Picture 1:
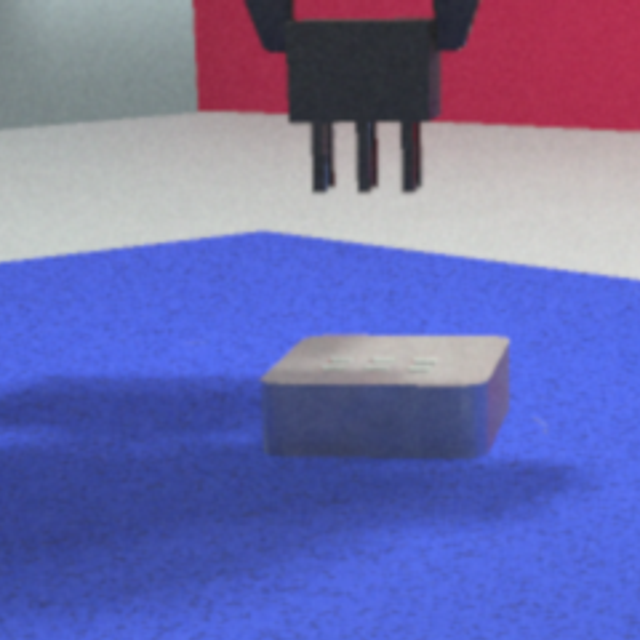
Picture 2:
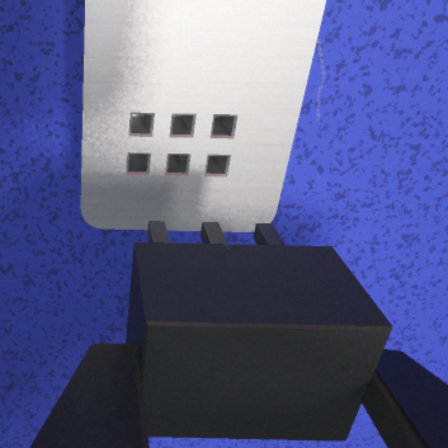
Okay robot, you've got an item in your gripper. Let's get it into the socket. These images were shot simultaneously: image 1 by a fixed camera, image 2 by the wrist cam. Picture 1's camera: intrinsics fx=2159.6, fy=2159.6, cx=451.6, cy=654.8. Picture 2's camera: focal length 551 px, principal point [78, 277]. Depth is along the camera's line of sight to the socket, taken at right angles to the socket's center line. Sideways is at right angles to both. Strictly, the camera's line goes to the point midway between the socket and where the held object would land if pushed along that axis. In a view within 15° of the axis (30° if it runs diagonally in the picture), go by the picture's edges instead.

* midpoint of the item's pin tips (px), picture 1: [368, 189]
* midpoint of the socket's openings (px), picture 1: [378, 364]
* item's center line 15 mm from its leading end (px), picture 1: [365, 103]
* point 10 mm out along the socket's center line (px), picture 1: [377, 311]
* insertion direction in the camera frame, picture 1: [0.01, 0.95, 0.31]
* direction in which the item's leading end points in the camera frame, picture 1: [0.01, 0.95, 0.31]
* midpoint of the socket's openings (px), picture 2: [180, 145]
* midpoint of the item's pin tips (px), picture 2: [205, 252]
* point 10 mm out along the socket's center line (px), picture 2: [188, 164]
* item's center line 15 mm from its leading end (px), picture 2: [226, 310]
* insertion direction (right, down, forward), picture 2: [0.01, -0.54, 0.84]
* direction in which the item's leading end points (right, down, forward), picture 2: [0.01, -0.54, 0.84]
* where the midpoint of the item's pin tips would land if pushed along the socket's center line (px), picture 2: [176, 171]
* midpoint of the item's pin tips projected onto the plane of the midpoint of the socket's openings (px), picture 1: [372, 370]
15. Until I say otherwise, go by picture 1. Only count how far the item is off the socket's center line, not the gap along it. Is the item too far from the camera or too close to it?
Too close to the camera, by 5.4 mm.
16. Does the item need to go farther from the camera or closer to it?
Farther from the camera, by 5.4 mm.
